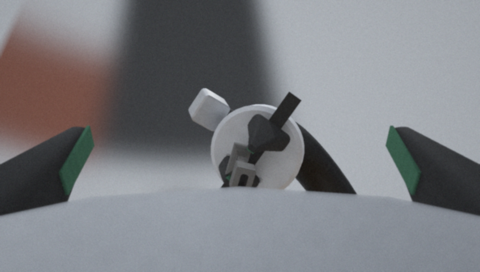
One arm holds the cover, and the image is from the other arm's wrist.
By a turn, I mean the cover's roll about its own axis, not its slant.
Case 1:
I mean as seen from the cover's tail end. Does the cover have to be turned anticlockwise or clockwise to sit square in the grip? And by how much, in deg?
18 degrees anticlockwise

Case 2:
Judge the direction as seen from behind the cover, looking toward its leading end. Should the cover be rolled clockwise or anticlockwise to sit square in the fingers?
anticlockwise

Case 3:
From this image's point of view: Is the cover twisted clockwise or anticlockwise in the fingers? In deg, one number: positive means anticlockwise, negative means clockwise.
18

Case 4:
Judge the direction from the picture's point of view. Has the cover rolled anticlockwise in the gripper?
yes
